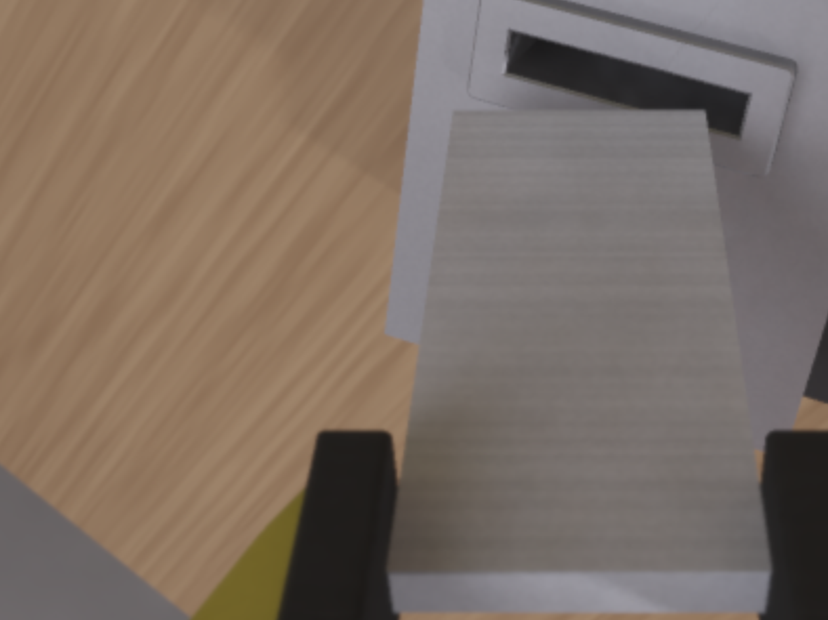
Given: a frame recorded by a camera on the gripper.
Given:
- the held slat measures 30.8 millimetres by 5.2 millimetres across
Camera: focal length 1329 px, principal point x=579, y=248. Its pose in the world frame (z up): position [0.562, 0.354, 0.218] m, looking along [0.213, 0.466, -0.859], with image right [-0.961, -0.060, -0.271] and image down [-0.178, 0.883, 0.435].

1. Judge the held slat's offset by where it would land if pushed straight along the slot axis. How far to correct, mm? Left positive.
-3.8 mm
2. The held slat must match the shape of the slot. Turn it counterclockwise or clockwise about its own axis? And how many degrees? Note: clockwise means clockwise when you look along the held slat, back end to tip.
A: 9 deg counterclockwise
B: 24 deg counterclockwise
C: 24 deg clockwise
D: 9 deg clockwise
D
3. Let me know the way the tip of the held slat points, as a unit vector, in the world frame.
[0.28, -0.16, -0.95]
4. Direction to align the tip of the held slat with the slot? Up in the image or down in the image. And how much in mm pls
3.4 mm up
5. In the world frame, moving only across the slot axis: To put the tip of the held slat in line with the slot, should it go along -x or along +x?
-x
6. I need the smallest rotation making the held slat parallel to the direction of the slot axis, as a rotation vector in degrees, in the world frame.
[9, 16, 0]
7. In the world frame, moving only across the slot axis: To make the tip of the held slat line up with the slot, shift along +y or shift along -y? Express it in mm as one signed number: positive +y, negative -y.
-3.7
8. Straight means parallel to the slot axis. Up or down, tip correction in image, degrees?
Down 10°
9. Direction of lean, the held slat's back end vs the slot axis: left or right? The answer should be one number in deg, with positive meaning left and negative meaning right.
-15
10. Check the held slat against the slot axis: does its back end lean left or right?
Right
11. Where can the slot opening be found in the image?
x=623, y=84
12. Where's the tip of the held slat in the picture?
x=579, y=127
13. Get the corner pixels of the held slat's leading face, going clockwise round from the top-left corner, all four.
x=453, y=109, x=704, y=109, x=702, y=144, x=455, y=144
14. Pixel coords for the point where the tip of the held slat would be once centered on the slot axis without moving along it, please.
x=609, y=103
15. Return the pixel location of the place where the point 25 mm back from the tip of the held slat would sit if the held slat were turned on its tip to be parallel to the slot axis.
x=515, y=210
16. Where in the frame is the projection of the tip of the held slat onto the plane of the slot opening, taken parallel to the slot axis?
x=594, y=106
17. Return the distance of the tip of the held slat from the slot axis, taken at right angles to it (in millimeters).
5.1
